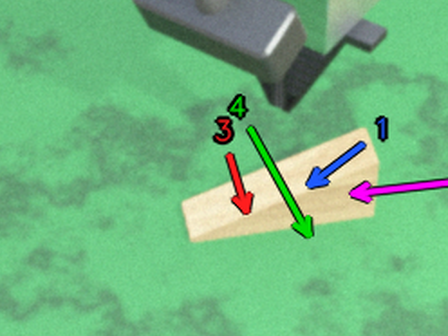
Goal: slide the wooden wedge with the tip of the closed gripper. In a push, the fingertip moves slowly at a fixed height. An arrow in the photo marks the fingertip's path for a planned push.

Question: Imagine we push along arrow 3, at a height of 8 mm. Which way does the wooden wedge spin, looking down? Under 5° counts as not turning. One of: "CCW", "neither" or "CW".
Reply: CCW
